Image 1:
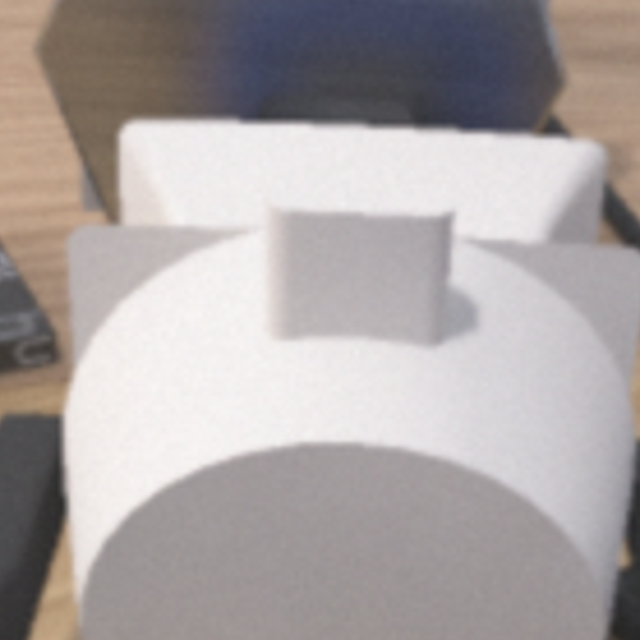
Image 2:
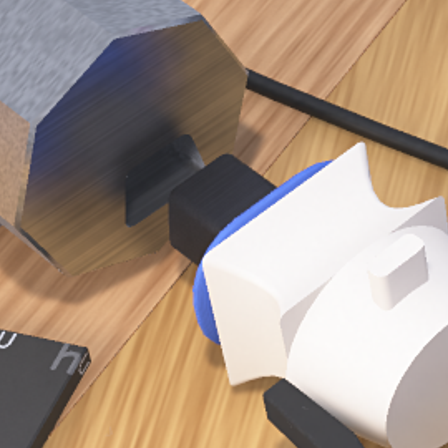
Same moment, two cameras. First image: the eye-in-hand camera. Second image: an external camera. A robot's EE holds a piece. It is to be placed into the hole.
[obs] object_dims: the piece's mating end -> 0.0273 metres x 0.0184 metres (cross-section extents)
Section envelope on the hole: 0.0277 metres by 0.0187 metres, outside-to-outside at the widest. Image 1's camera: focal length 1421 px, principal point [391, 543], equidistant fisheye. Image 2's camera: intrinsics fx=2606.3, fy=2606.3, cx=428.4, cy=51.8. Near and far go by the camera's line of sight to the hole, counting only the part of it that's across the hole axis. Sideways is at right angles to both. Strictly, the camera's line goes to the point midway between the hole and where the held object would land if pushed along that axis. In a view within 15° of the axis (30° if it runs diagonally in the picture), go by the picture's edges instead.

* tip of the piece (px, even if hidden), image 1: [360, 203]
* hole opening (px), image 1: [332, 157]
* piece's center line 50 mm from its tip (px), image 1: [352, 377]
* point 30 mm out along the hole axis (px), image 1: [324, 239]
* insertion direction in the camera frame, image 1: [0.00, -0.59, 0.81]
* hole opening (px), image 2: [162, 177]
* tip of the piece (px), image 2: [203, 195]
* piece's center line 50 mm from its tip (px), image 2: [329, 288]
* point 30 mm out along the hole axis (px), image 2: [235, 232]
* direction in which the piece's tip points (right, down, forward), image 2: [-0.68, -0.44, 0.58]
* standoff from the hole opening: 1.1 cm
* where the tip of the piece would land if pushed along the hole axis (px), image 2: [177, 175]
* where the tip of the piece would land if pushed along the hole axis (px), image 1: [361, 175]

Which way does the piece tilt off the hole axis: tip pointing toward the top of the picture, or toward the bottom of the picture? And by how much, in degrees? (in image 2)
0.0°

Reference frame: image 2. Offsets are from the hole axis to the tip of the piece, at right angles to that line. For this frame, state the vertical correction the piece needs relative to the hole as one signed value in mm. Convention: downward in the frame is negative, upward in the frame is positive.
-3 mm

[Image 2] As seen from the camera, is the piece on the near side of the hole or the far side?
far
